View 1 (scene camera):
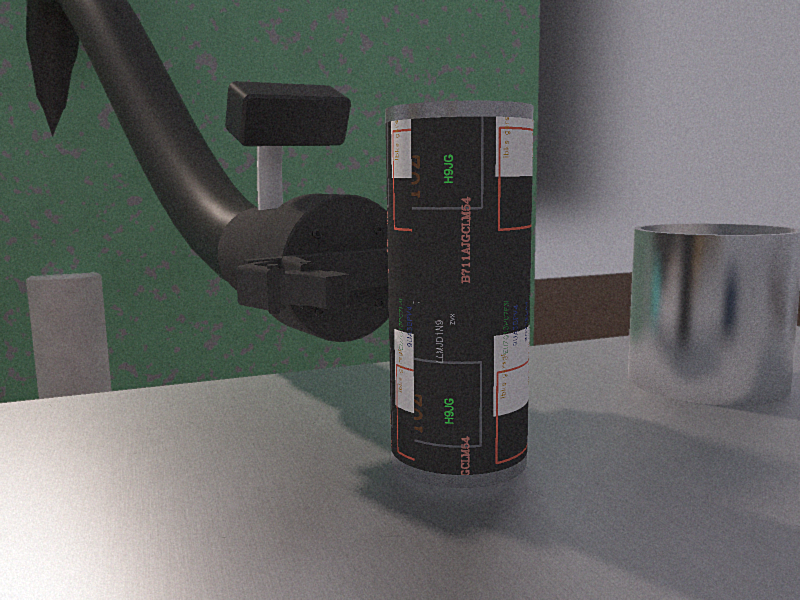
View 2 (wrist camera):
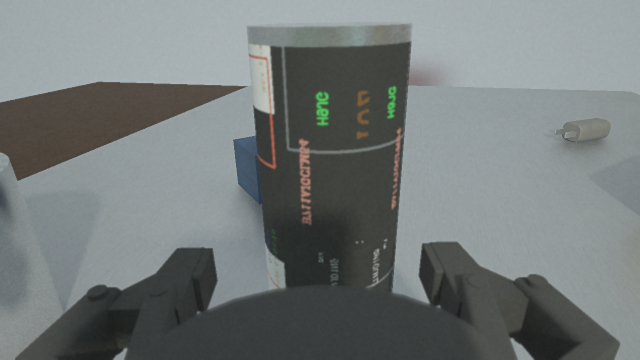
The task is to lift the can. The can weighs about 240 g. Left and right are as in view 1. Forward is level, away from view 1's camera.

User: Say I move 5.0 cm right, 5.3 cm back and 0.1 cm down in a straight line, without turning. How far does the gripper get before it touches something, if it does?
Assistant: About 2.4 cm
